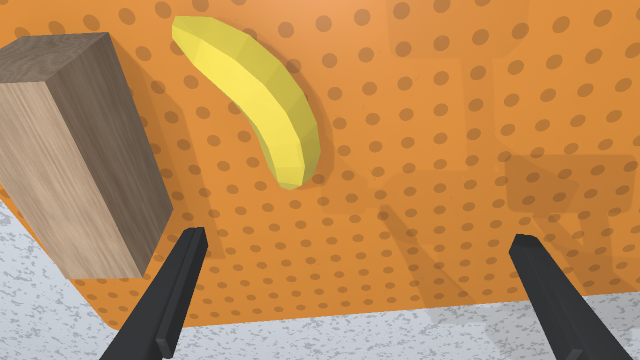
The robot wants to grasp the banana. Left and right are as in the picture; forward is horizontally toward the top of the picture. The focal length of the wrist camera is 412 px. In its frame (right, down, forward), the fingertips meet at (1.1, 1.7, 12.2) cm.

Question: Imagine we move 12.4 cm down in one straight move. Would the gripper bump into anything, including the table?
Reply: Yes.
